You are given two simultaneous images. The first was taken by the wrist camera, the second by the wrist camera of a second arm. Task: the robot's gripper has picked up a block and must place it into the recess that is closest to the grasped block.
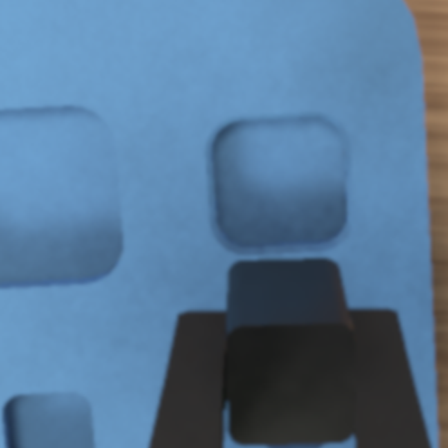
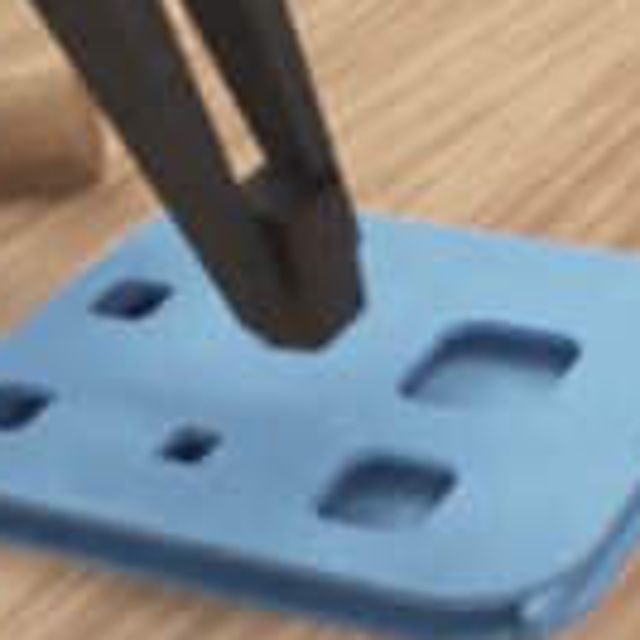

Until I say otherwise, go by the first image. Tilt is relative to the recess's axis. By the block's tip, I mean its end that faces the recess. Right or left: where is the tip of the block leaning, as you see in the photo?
left
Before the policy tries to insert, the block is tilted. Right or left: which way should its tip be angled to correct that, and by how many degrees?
Right, 2 degrees
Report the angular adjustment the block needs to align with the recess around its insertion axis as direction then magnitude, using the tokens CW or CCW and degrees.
CCW 2
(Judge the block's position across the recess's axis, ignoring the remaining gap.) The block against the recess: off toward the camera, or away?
away
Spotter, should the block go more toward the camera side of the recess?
Yes
